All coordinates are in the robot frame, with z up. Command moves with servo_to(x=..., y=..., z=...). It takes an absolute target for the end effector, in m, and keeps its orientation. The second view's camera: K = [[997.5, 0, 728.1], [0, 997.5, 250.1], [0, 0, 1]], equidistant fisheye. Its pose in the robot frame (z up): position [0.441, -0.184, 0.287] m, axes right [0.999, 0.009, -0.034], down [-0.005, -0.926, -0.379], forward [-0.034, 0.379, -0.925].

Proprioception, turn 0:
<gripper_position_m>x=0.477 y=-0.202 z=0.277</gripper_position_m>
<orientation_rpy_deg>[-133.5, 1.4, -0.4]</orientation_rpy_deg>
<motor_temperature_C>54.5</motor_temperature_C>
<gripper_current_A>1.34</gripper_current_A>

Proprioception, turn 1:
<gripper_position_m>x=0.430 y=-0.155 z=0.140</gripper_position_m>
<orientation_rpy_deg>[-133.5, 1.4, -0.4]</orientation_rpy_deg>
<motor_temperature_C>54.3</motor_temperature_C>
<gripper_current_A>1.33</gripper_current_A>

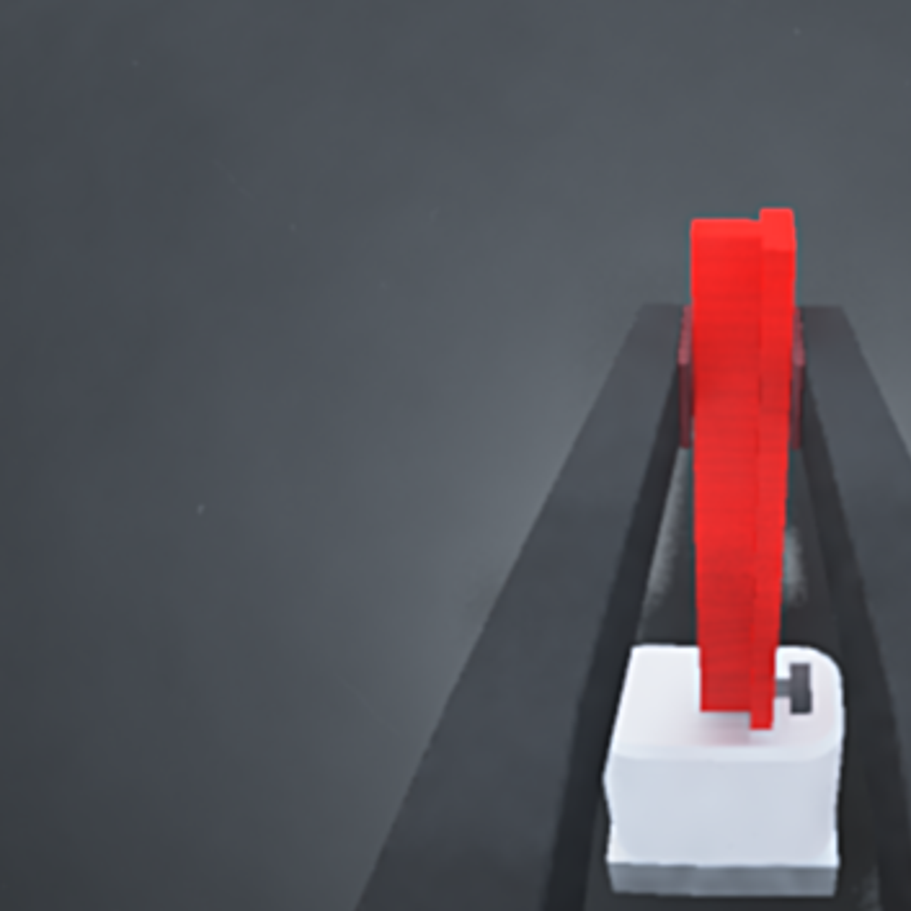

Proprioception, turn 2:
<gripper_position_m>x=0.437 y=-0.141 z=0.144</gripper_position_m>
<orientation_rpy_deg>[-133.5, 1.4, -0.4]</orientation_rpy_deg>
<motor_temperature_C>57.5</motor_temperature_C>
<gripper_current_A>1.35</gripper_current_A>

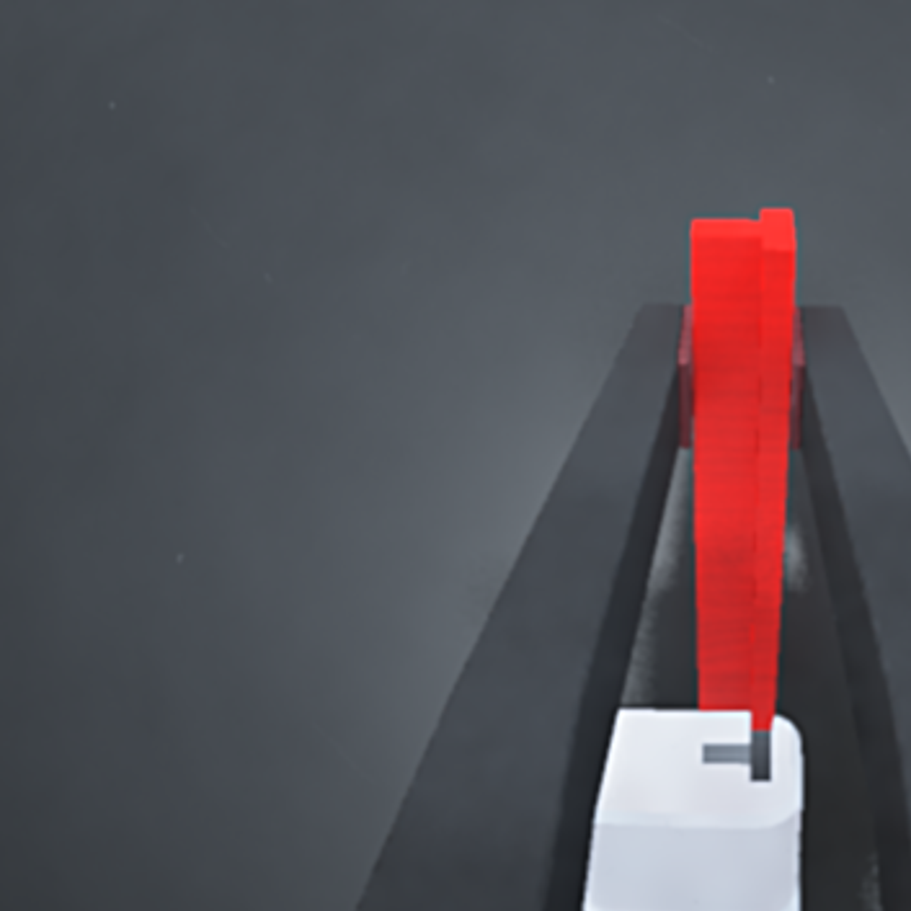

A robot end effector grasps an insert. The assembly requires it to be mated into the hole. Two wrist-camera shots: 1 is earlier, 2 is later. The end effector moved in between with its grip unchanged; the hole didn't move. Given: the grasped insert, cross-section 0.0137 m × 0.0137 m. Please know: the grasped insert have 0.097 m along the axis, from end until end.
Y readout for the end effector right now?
-0.141 m
